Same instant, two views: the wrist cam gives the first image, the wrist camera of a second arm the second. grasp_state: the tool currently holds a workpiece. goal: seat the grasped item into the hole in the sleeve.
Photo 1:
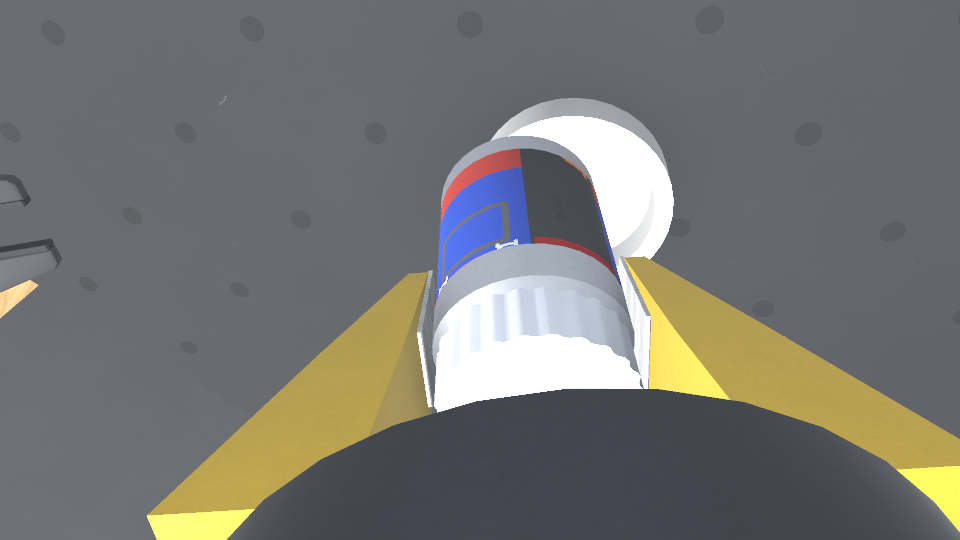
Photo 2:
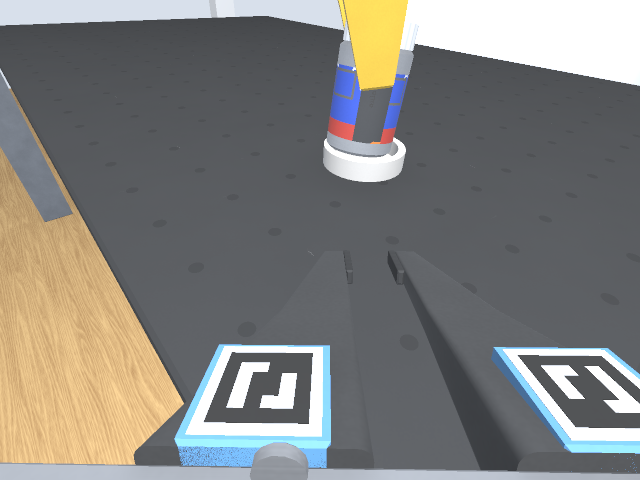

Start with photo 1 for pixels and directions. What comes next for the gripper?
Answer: Swing the workpiece's rear end 8° to the left and 4° toward the viewer, pivoting on its leading end. Shift the workpiece 15 mm to the right and 4 mm away from the viewer. Then slide it straight in.
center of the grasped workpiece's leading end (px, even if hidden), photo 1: (517, 200)
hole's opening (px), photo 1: (570, 211)
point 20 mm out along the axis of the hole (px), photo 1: (568, 251)
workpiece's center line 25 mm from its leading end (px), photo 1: (523, 257)
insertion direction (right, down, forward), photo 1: [0.12, -0.58, 0.81]
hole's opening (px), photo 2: (364, 145)
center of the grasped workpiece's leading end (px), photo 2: (357, 147)
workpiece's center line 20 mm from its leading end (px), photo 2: (363, 115)
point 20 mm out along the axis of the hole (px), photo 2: (368, 115)
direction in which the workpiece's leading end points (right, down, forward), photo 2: [-0.13, 0.85, 0.51]
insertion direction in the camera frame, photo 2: [-0.04, 0.78, 0.63]
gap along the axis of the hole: 4 mm
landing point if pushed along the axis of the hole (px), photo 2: (357, 153)
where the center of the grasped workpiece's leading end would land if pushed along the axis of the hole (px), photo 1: (518, 193)

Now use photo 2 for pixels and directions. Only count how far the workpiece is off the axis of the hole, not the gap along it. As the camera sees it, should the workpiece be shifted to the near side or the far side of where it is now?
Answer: the far side

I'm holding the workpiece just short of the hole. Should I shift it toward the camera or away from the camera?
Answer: I should shift it away from the camera.
